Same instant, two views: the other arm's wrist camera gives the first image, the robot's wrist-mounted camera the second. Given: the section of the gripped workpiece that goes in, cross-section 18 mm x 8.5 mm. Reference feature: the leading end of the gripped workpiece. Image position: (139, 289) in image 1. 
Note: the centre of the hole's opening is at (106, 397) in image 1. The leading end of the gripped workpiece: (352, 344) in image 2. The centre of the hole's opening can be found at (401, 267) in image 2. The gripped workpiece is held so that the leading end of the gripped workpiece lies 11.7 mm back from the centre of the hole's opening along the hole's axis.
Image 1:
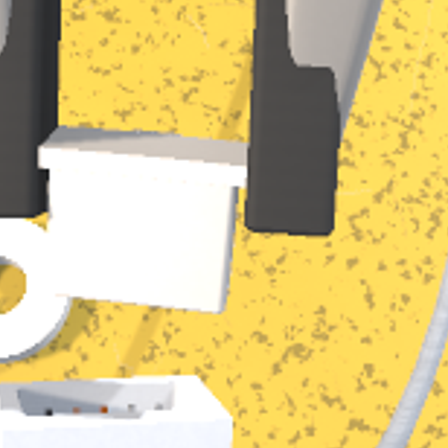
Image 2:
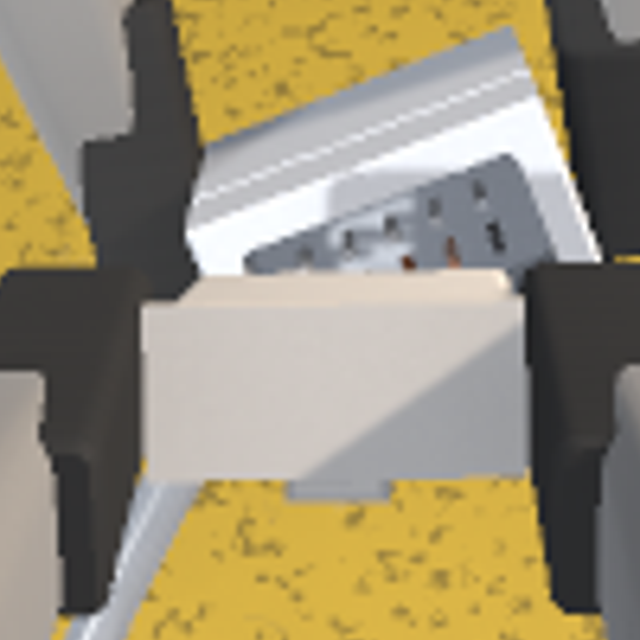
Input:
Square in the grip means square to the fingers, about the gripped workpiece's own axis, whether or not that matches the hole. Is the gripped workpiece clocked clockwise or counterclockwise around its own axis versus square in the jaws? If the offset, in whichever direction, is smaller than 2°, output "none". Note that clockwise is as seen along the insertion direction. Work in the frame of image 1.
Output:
none
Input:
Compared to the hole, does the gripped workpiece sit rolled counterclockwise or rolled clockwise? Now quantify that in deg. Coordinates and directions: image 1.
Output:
clockwise, 20°
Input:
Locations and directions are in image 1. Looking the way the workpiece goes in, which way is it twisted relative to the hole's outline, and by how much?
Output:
Clockwise, 20°
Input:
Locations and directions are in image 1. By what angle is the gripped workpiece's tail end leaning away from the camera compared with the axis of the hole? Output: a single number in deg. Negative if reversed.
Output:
-11
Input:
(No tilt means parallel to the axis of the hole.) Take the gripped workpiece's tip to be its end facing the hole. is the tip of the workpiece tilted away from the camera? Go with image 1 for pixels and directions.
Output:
yes
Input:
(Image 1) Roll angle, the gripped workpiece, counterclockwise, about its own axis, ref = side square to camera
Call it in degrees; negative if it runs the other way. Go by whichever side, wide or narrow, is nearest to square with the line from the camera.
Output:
-7
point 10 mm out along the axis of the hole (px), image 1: (108, 305)
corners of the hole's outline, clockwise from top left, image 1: (15, 388), (181, 381), (203, 407), (23, 416)
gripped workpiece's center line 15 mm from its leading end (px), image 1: (148, 148)
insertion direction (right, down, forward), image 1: [-0.02, 0.94, 0.35]
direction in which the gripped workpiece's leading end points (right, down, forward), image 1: [-0.05, 0.86, 0.51]
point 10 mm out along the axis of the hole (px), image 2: (405, 319)
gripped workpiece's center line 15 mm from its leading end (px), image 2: (334, 392)
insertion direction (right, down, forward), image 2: [0.01, -0.24, 0.97]
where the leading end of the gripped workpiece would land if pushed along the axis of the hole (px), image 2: (352, 282)
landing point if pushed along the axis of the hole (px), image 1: (137, 397)
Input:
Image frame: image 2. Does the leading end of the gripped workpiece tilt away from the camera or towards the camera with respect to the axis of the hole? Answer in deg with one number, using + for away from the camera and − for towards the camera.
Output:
+10
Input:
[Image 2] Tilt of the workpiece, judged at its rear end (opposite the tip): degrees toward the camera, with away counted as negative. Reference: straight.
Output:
10°
